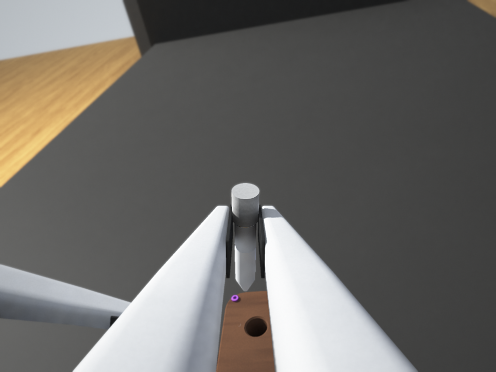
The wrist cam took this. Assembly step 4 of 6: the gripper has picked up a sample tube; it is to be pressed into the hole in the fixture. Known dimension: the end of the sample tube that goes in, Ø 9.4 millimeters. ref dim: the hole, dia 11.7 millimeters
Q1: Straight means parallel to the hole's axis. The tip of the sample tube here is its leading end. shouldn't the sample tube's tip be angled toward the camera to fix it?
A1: yes

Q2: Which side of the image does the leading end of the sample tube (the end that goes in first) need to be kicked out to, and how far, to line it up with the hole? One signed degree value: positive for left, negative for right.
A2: -11°

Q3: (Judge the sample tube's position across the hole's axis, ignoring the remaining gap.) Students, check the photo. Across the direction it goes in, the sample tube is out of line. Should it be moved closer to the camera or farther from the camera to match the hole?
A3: Farther
